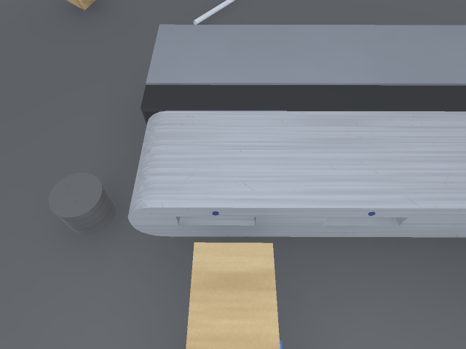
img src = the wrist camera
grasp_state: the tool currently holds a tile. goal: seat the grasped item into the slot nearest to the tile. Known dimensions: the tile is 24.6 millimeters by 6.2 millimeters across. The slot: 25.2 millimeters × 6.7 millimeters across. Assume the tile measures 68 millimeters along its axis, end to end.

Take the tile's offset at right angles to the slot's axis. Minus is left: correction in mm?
-5.6 mm
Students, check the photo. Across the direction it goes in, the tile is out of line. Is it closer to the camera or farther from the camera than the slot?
Farther
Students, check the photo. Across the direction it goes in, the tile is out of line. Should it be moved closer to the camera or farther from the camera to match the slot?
Closer
